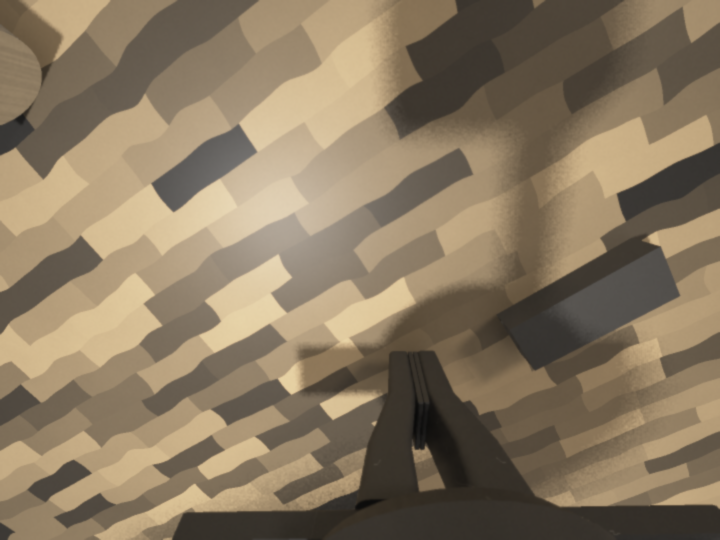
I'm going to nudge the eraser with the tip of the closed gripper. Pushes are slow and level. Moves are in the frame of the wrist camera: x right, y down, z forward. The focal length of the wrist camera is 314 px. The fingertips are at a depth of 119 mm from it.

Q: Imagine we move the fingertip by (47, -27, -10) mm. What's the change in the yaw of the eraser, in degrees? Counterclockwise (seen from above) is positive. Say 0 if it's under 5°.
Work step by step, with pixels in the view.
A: The push goes from (411, 373) to (550, 304).
In the view, it goes mostly right.
The center of mass is at (582, 305).
The push's line passes above the center of mass.
Pushing right, above the center of mass, turns it clockwise.
Answer: -22
